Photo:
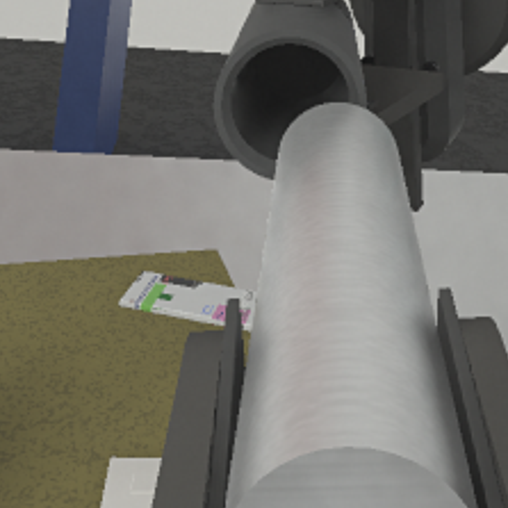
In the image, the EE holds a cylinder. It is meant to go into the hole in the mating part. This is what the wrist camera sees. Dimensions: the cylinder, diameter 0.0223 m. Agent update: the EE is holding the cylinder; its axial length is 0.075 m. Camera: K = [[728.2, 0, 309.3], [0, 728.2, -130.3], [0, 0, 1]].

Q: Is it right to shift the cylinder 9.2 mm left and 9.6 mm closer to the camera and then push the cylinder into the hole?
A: Yes. It's already straight, so go ahead.

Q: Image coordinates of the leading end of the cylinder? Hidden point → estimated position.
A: (338, 161)

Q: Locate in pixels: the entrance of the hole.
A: (290, 106)

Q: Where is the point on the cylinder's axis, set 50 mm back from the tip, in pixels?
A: (344, 358)

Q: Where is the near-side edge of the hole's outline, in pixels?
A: (292, 45)

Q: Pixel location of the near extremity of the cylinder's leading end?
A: (340, 102)

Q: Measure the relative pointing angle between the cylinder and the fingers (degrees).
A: 15°

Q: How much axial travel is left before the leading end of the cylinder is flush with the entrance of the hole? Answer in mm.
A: 1.2 mm

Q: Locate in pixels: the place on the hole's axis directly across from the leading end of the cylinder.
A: (289, 108)

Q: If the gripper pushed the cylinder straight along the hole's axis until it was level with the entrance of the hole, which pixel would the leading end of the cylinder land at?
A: (338, 159)
